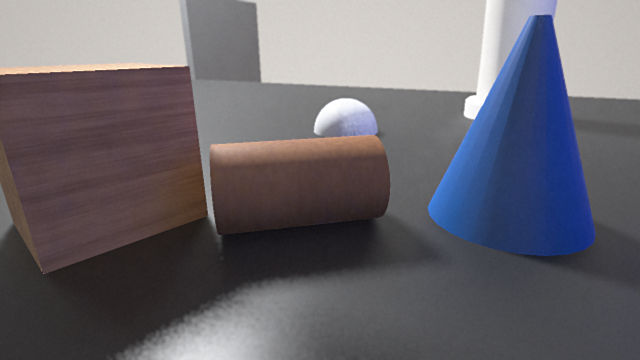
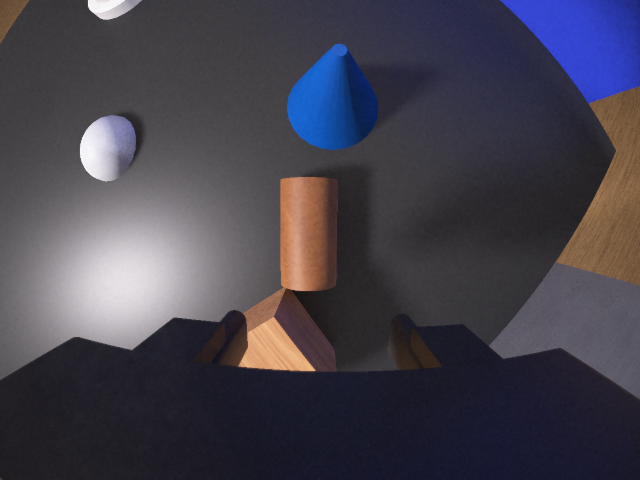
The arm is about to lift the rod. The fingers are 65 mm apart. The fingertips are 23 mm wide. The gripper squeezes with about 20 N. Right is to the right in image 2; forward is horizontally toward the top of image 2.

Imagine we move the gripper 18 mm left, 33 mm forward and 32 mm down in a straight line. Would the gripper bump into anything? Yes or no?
No
